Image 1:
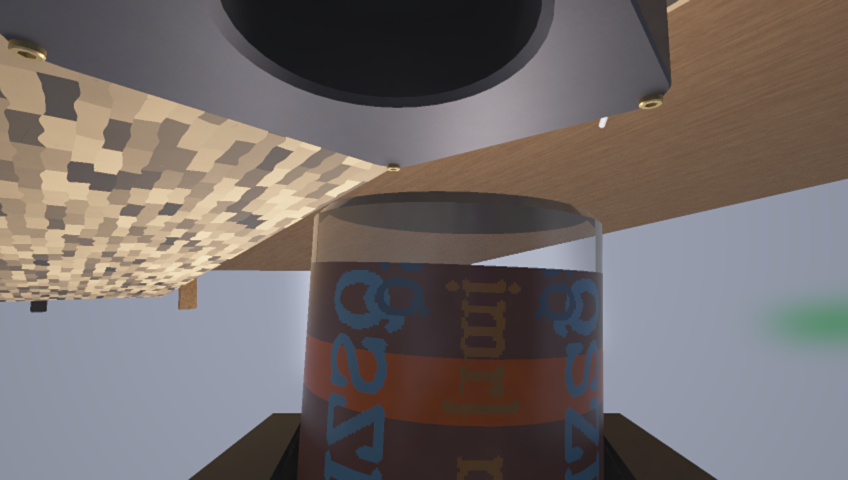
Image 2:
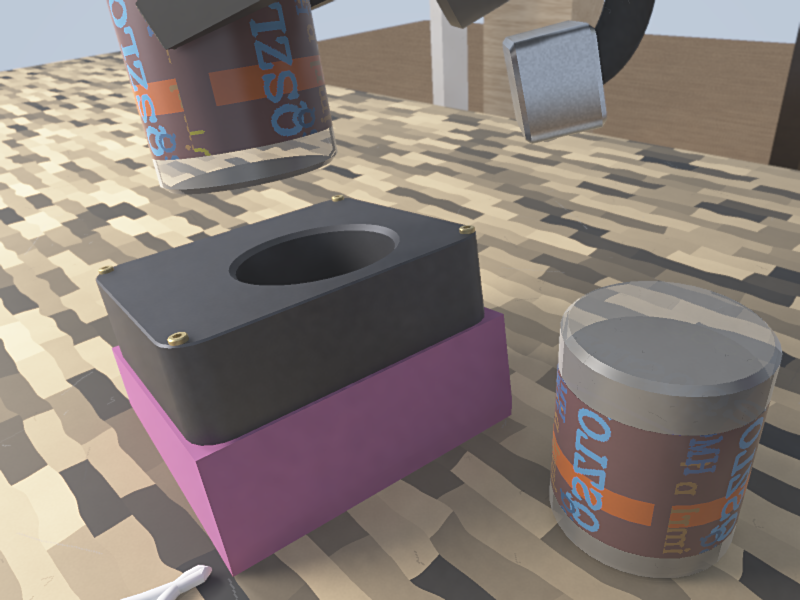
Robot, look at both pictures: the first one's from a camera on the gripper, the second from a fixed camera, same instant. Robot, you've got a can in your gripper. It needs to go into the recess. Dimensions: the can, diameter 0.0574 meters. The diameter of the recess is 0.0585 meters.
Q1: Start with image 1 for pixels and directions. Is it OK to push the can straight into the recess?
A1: Not yet. Shift the can 14 mm left and 11 mm to the near side. Then guide it straight in.
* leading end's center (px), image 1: (454, 219)
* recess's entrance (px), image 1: (384, 36)
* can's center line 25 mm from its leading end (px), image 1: (450, 339)
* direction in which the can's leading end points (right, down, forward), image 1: [0.04, -0.99, 0.10]
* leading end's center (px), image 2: (252, 173)
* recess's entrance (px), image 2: (314, 251)
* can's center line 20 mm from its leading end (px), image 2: (237, 110)
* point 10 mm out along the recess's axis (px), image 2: (309, 225)
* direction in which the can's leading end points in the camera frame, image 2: [0.15, 0.92, 0.36]
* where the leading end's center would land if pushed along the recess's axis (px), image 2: (275, 269)
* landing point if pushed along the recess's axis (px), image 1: (454, 68)
